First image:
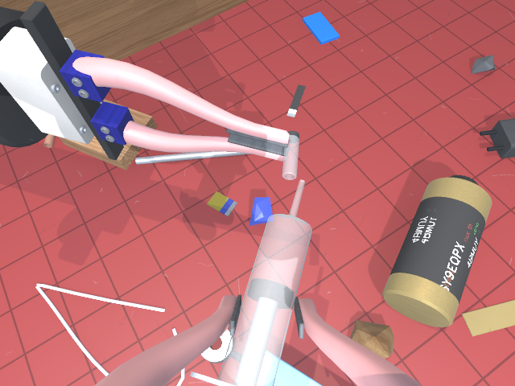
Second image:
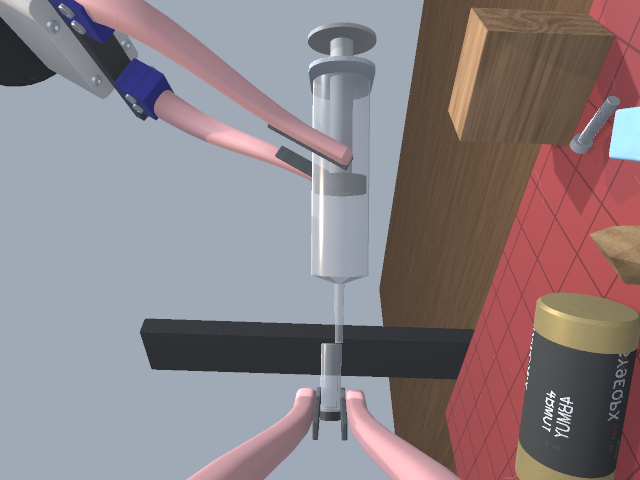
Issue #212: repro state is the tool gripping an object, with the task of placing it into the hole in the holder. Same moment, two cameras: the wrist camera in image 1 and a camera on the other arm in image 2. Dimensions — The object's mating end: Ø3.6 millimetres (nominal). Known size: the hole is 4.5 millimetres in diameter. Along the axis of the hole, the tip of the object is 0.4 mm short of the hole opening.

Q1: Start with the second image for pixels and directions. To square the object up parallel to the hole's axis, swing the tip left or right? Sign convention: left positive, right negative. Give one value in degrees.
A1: 0
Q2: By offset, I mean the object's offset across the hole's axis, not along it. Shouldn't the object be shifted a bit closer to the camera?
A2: Yes
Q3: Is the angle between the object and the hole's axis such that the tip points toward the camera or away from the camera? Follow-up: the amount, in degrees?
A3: 10 degrees away
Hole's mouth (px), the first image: (289, 176)
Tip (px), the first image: (302, 181)
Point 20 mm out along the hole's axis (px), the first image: (286, 213)
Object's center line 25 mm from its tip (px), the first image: (289, 226)
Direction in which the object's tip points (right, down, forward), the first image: [0.29, -0.84, 0.45]
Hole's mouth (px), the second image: (331, 343)
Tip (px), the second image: (338, 342)
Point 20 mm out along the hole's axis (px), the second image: (332, 286)
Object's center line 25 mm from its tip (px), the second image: (339, 273)
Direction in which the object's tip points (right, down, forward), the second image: [-0.01, 1.00, -0.02]
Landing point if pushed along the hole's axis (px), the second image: (338, 343)
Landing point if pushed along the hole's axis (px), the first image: (302, 180)
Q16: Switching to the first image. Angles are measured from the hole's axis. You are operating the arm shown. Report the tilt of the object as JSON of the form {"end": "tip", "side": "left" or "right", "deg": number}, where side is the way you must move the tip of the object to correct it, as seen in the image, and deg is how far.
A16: {"end": "tip", "side": "left", "deg": 10}
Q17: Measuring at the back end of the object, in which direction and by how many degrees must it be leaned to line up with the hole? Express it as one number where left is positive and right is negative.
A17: -10°
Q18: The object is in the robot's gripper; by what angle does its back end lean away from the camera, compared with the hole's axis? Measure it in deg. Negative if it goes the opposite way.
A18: -1
